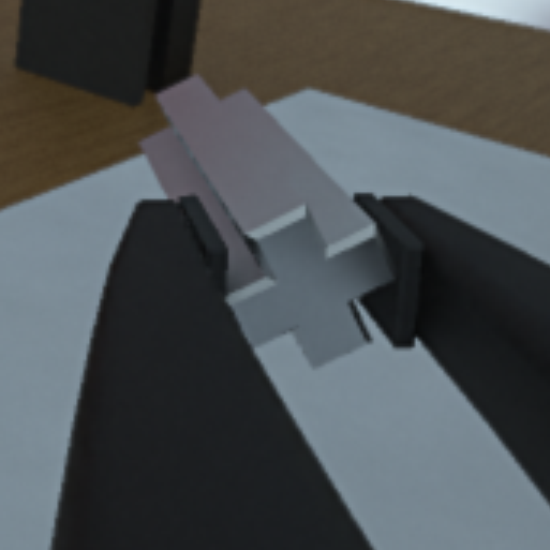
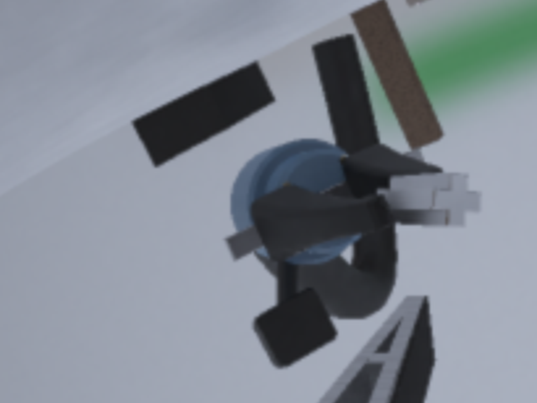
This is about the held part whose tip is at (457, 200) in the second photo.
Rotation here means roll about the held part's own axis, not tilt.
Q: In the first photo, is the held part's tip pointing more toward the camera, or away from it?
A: away
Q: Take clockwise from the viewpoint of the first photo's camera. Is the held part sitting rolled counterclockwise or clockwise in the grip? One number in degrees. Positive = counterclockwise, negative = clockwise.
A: +28
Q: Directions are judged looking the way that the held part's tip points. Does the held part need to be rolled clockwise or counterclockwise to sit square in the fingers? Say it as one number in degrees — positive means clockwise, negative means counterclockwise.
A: +28
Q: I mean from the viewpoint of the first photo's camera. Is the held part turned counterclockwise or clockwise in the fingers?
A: counterclockwise
